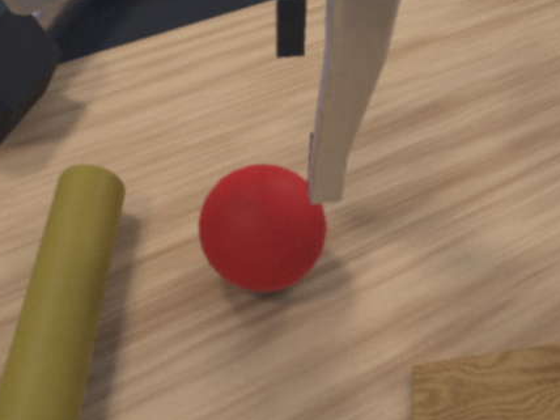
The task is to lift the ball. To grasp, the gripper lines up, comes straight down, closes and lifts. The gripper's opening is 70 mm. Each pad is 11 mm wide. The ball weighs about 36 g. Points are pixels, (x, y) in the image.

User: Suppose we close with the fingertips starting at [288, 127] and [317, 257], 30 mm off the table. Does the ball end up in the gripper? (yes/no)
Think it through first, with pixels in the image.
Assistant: Way in: clear.
The fingers overlap it by 15 mm from their tips.
They only catch its edge, so the first finger pushes it aside.
Answer: no
